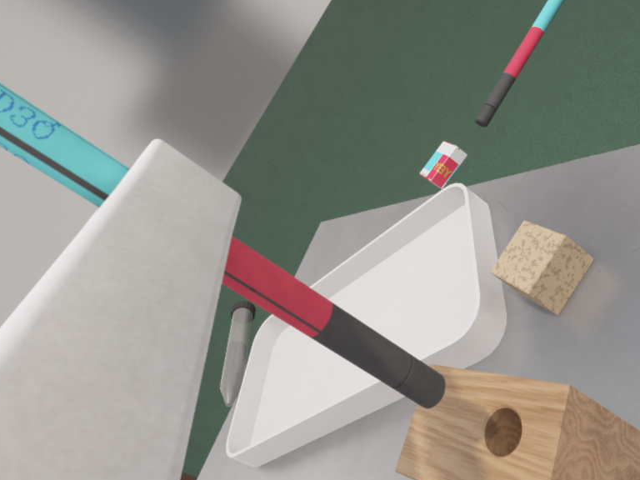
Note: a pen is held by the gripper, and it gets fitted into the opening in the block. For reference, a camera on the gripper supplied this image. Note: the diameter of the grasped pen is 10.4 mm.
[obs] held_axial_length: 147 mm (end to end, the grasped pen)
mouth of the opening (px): (501,430)
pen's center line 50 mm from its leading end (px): (297,304)
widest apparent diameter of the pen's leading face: 30 px
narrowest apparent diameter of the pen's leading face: 19 px
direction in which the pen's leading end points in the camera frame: [0.73, 0.58, 0.35]
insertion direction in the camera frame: [0.75, 0.54, 0.37]
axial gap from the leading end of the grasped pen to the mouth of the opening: 31.6 mm
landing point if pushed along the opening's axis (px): (506,432)

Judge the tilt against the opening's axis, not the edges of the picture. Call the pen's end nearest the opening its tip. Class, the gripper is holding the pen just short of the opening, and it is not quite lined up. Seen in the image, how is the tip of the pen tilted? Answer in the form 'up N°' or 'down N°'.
down 3°

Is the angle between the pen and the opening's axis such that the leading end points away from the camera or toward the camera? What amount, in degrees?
0°
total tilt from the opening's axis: 3°
